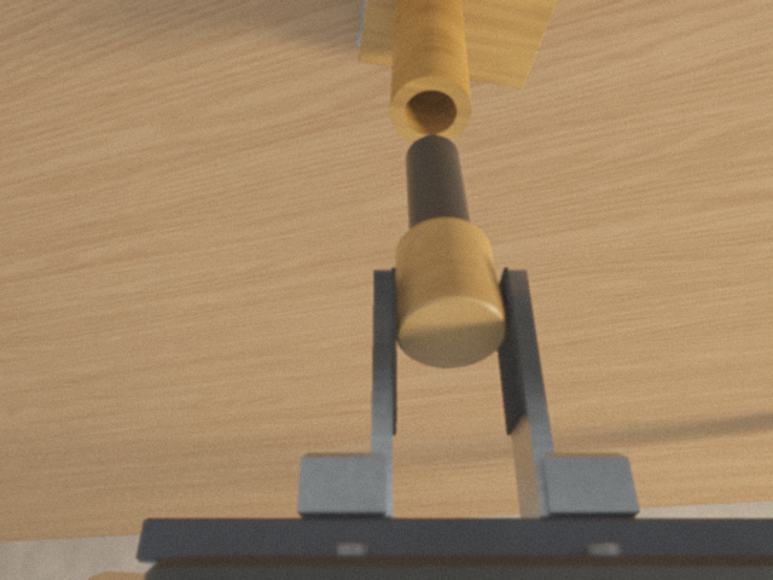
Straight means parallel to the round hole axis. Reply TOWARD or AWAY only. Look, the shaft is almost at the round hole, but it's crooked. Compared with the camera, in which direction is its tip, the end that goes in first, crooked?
AWAY
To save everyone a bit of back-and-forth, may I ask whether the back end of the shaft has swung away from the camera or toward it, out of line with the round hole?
Toward
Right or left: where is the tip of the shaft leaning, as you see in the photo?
left
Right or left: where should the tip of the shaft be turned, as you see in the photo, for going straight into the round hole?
right
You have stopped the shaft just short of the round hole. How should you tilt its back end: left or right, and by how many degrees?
Left, 3°
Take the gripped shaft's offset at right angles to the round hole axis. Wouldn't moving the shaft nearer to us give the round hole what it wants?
Yes
